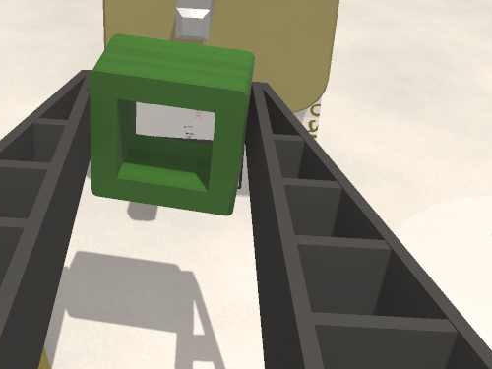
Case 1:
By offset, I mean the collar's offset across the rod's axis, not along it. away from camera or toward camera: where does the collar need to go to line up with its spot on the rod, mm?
toward camera, 8.2 mm
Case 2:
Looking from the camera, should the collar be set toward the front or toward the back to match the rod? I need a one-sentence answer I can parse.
It should be set toward the front.
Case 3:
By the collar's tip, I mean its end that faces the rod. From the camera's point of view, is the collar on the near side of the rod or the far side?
The far side.
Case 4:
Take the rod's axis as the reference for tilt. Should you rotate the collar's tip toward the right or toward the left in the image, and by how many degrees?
Toward the left, 4°
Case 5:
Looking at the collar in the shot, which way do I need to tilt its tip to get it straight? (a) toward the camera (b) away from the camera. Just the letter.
b
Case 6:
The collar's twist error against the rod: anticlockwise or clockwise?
The twist error is clockwise.
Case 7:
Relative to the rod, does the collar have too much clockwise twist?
Yes.
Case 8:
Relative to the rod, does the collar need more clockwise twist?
No.
